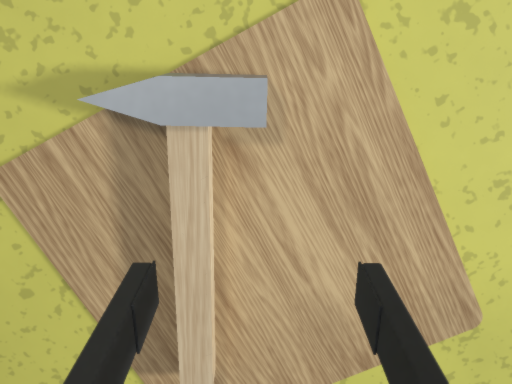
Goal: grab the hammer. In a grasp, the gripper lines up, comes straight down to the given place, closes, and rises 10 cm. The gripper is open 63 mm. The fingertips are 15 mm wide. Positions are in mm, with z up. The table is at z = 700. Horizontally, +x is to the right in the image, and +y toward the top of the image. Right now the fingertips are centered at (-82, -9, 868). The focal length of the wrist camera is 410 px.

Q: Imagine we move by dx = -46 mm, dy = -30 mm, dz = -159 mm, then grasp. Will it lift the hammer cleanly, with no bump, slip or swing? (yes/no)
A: no

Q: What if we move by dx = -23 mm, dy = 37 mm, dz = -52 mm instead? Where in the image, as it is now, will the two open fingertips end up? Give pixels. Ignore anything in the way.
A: (124, 134) and (278, 134)

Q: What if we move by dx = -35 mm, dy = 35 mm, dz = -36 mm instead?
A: (78, 146) and (248, 147)

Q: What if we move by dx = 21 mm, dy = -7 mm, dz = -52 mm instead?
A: (232, 232) and (374, 232)

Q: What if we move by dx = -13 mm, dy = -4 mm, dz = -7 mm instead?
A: (124, 281) and (311, 282)

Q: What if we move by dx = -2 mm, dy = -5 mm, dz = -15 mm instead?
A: (162, 271) and (339, 272)

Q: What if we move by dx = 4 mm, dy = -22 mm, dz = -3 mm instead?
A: (174, 334) and (359, 334)

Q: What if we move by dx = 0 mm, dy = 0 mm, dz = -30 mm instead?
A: (175, 239) and (338, 240)

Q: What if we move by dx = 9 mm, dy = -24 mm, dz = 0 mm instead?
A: (190, 344) and (377, 345)
